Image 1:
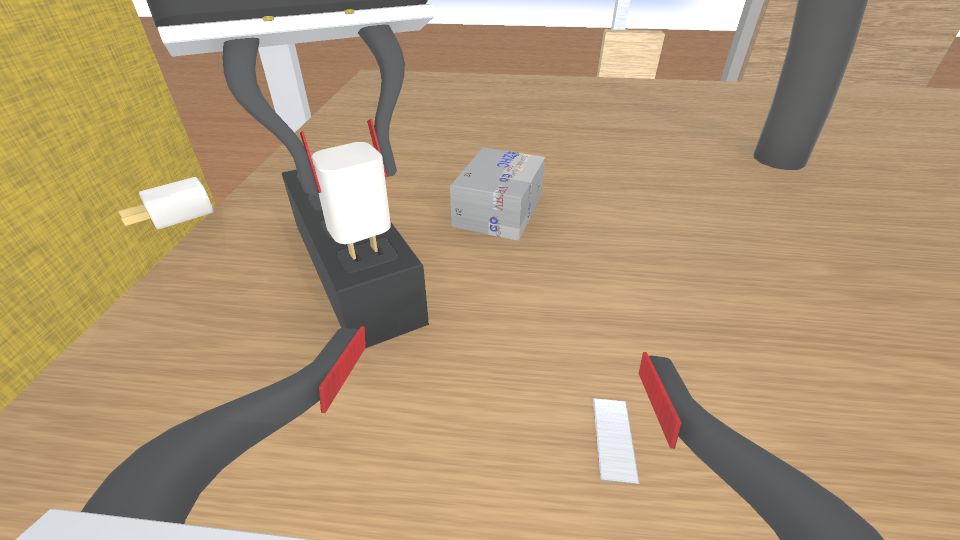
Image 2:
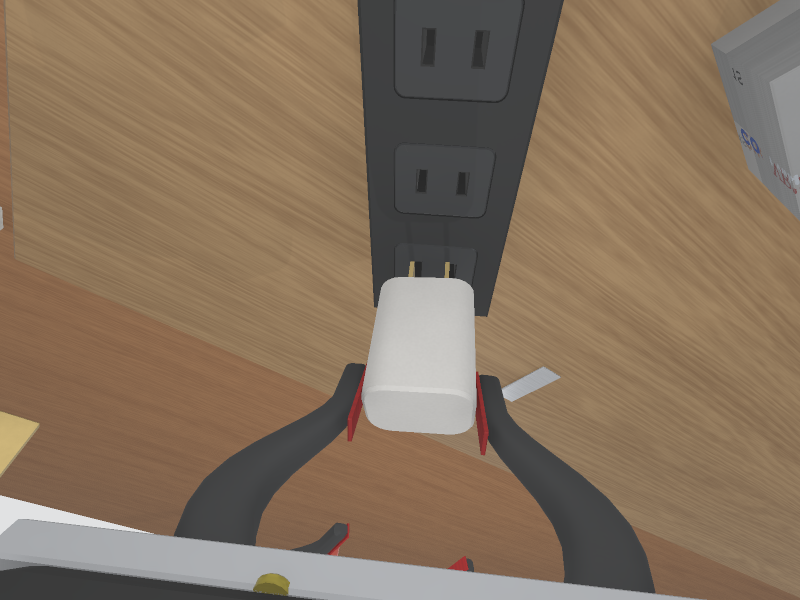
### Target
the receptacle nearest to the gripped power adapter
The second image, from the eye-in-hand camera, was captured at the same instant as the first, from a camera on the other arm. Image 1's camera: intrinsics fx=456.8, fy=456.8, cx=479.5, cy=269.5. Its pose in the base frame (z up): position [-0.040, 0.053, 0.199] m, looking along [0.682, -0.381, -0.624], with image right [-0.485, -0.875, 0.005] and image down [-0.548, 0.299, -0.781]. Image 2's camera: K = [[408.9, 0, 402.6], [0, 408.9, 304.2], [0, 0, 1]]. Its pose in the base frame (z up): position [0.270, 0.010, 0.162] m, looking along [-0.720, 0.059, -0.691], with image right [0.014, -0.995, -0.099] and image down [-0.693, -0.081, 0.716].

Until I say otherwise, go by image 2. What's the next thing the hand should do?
Roll the gripped power adapter 4 degrees clockwise, as seen from its rear end. Shift the gripped power adapter 2 mm right and 2 mm away from the camera. Then push it straight in.
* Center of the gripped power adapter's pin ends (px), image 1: [363, 252]
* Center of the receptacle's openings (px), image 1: [367, 254]
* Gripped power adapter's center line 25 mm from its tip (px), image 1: [356, 215]
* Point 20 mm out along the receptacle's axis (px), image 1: [362, 223]
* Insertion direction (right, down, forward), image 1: [0.00, 0.78, 0.62]
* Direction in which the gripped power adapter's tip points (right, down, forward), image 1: [-0.02, 0.76, 0.65]
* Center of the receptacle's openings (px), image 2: [434, 271]
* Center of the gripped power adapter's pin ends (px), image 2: [429, 267]
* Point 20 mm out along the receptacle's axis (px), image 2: [431, 310]
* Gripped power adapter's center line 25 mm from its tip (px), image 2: [425, 319]
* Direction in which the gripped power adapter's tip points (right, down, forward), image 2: [0.10, -0.74, 0.67]
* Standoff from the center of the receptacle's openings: 0 mm
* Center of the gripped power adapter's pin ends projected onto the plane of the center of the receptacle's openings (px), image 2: [430, 267]
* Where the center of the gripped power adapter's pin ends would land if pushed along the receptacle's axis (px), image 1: [363, 253]
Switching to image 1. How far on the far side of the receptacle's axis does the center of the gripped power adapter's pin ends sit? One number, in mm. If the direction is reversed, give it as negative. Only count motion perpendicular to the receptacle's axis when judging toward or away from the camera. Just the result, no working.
2
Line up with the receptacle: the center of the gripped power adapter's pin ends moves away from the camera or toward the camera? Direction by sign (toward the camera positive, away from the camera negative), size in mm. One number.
2
